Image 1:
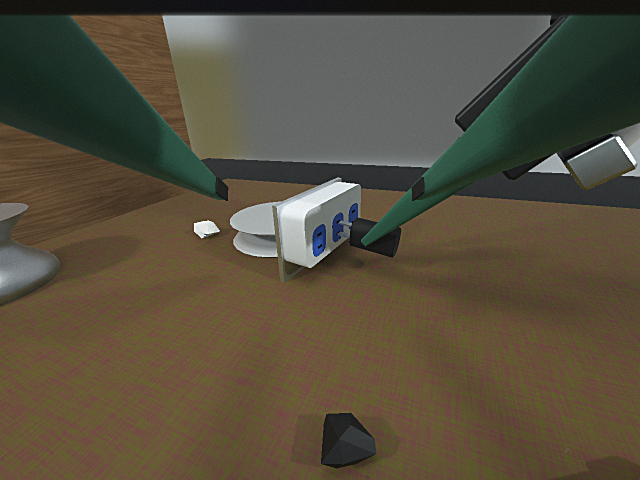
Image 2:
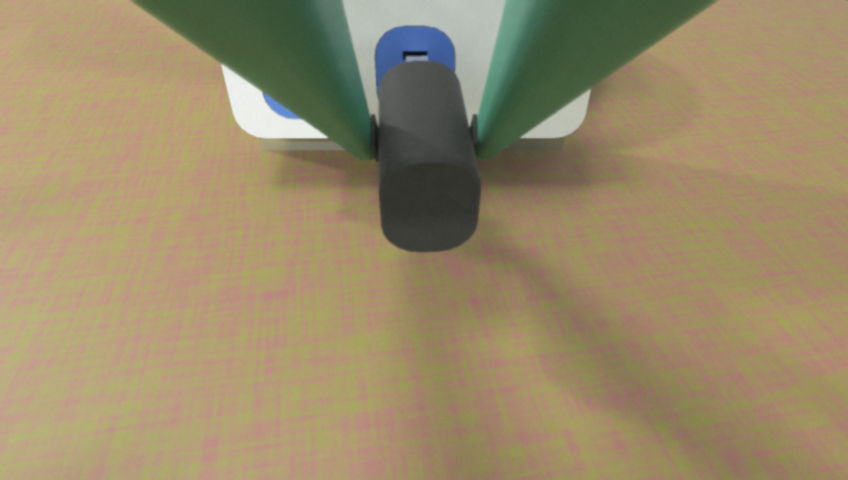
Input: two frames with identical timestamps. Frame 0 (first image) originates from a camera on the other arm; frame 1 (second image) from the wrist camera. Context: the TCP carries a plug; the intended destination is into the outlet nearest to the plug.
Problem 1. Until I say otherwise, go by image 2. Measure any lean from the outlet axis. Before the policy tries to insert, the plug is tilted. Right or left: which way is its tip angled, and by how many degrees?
Left, 4 degrees

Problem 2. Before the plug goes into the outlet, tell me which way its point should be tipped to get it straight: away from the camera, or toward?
Away

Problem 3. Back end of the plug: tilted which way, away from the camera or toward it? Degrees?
Away from the camera, 5°
